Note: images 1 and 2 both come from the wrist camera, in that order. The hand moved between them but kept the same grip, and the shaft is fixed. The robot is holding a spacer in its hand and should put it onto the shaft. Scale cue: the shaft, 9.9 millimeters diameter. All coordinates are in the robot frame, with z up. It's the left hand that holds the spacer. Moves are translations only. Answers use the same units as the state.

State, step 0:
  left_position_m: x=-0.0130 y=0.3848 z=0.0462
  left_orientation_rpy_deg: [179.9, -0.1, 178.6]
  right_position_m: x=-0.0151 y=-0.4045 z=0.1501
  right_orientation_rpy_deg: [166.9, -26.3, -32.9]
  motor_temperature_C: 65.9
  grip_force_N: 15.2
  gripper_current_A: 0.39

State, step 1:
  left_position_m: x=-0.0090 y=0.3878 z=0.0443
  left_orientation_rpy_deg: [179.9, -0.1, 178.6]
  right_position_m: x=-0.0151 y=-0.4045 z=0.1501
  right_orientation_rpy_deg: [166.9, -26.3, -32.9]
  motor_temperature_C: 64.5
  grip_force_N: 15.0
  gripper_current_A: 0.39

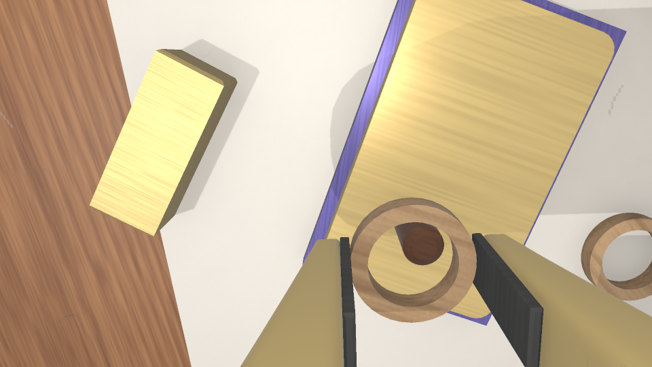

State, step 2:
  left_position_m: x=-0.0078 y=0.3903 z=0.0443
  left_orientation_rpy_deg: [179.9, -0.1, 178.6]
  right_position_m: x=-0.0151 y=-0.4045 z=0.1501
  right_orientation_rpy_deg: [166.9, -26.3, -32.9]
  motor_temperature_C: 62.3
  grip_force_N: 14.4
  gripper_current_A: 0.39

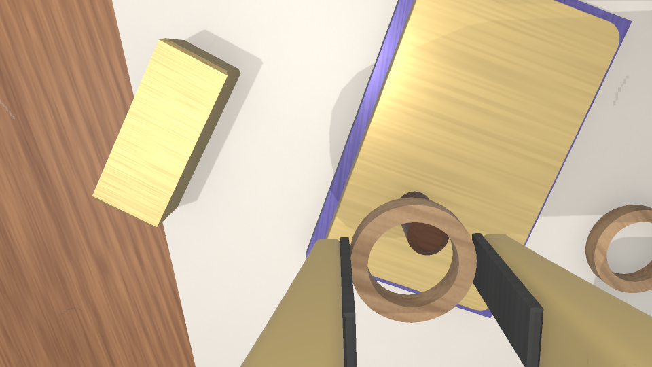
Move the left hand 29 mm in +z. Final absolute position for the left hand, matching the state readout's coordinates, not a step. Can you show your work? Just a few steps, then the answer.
Now at x=-0.0078 y=0.3903 z=0.0443
Move by x=0.0000 y=0.0000 z=0.0290
x: -0.0078 + 0.0000 = -0.0078
y: 0.3903 + 0.0000 = 0.3903
z: 0.0443 + 0.0290 = 0.0733
=> x=-0.0078 y=0.3903 z=0.0733
